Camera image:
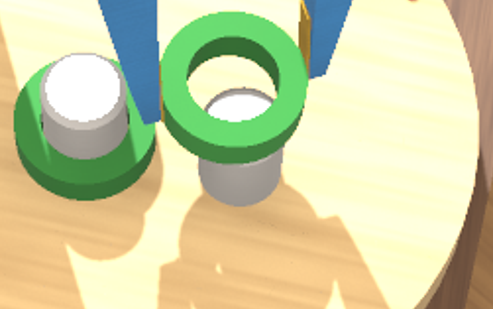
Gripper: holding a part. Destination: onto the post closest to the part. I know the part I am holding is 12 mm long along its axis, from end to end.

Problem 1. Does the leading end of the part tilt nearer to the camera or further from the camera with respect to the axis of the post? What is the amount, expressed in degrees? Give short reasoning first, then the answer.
Leading end at (230, 97)
10 mm back along its center line: (233, 82)
If it were straight, that would be at (231, 81)
The difference has a component of 0.3 px nearer to the camera
At about 3.14 px/mm, that's 0.3 / 3.14 = 0.1 mm
Its back end leans asin(0.1 / 10) = 1° that way, so its leading end points further from the camera
=> Further, 1°
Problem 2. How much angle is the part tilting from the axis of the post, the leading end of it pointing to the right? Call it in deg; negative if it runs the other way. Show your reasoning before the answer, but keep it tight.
Leading end at (230, 97)
10 mm back along its center line: (233, 82)
If it were straight, that would be at (231, 81)
The difference has a component of 1.3 px to the right
At about 3.49 px/mm, that's 1.3 / 3.49 = 0.4 mm
Its back end leans asin(0.4 / 10) = 2° that way, so its leading end points to the left
=> -2
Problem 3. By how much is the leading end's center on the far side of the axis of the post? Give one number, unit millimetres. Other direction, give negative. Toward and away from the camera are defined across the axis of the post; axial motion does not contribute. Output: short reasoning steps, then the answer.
Leading end at (230, 97), post at (243, 123)
Gap along the axis ≈ 1.0 mm
Pushed straight on, it lands at (230, 98)
Its miss has a component of 23.3 px further from the camera
Scale that way ≈ 3.12 px/mm
Offset = 23.3 / 3.12 = 7.5 mm
=> 7.5
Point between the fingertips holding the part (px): (231, 92)
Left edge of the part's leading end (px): (157, 90)
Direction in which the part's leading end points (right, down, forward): [-0.06, 0.32, 0.94]
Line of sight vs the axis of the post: 26°
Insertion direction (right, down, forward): [-0.03, 0.33, 0.94]
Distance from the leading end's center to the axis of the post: 8.6 mm
